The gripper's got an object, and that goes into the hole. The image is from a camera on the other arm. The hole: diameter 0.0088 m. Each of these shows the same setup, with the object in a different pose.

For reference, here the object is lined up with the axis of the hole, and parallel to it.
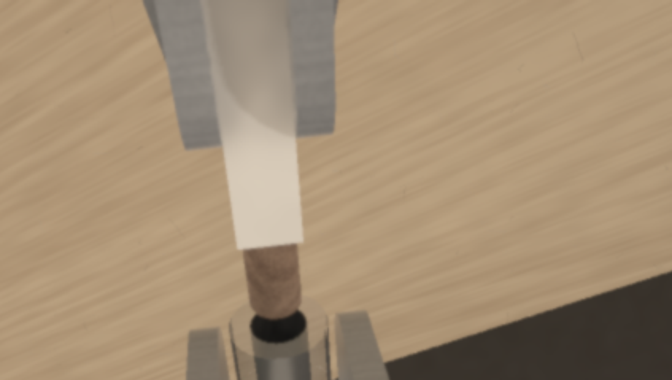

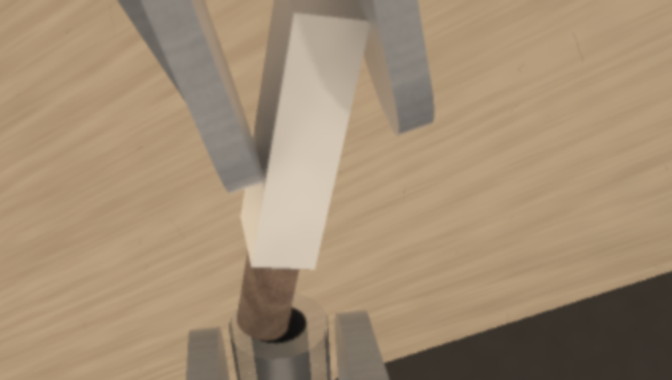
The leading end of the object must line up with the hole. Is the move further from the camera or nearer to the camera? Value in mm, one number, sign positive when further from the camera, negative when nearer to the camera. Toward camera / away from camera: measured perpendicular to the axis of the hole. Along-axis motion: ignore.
0.7
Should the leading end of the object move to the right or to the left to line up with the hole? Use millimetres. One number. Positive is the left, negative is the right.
-2.5
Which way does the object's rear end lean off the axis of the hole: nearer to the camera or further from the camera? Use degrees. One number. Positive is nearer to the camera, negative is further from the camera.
-2
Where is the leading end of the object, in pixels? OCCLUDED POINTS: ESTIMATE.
(261, 324)
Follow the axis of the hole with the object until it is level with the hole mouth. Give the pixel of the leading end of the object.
(262, 329)

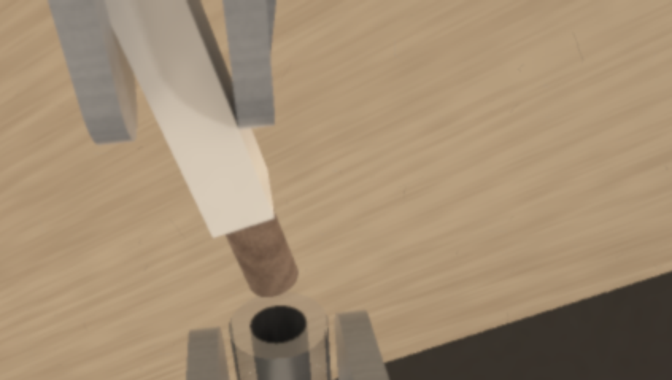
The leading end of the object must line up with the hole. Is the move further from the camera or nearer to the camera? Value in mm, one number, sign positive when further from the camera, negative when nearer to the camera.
-3.4
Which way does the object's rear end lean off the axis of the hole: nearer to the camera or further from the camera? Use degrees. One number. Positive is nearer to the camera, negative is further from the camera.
0
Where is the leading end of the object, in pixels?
(274, 280)
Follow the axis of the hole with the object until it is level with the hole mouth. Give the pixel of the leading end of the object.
(277, 309)

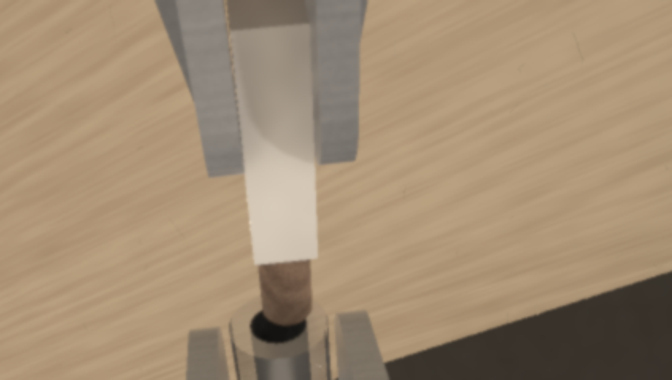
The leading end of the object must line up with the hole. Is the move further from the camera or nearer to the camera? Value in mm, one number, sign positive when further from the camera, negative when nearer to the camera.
-3.1
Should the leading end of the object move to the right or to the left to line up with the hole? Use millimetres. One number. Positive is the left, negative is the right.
1.7
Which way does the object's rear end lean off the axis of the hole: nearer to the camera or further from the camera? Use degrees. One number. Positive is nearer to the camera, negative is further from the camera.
4
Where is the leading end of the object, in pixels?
(287, 307)
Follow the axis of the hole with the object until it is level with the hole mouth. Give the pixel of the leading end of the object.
(287, 309)

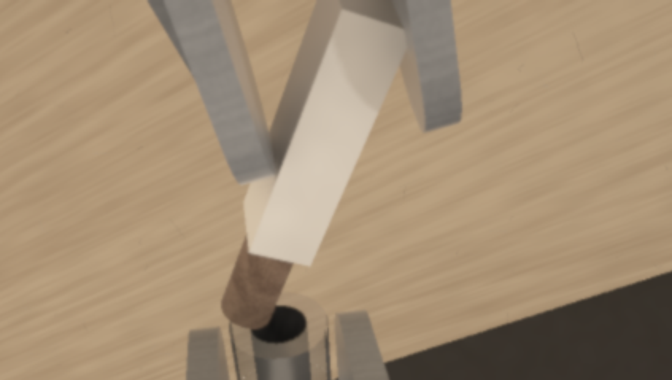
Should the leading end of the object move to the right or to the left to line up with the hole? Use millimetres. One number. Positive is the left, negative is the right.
-4.8
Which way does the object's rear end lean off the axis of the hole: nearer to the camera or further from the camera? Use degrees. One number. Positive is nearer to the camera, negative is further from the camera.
0
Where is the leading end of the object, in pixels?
(244, 312)
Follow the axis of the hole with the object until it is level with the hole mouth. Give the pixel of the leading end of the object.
(246, 326)

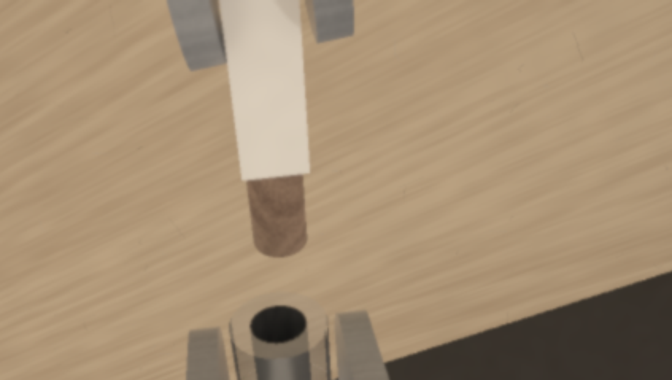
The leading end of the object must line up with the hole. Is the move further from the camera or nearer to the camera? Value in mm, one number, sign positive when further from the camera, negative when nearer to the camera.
-3.3
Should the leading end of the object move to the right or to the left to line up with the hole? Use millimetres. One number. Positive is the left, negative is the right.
1.6
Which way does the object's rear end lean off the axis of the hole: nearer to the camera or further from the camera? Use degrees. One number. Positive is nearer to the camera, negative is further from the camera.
0
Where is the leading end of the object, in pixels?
(280, 241)
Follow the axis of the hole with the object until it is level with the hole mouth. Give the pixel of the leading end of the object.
(287, 308)

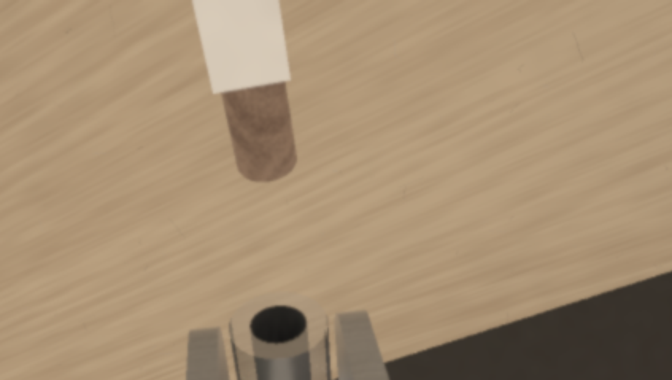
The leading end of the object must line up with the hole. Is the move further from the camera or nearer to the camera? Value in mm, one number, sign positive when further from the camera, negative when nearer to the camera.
1.5
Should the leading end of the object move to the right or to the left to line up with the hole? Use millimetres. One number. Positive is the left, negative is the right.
0.9
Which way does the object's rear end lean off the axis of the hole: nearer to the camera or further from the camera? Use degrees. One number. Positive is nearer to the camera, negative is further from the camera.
4
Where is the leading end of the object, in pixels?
(267, 164)
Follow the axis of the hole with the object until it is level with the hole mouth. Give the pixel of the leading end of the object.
(284, 330)

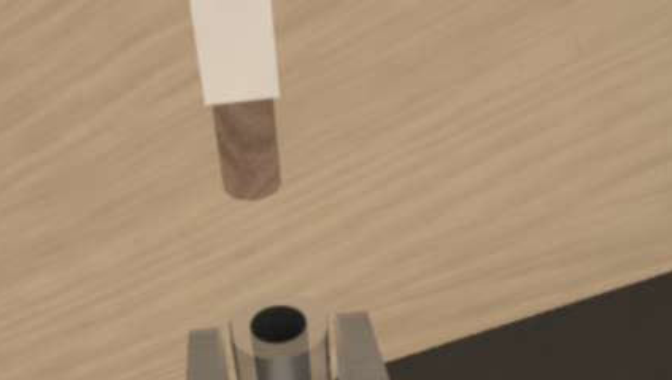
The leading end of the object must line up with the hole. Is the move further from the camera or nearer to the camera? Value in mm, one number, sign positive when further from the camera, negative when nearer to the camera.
-0.7
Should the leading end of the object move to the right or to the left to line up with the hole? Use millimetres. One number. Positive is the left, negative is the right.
-1.4
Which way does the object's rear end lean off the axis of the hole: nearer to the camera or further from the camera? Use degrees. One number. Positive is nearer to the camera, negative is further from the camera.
-3
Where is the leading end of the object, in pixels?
(252, 185)
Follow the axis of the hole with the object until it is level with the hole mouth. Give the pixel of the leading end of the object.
(268, 322)
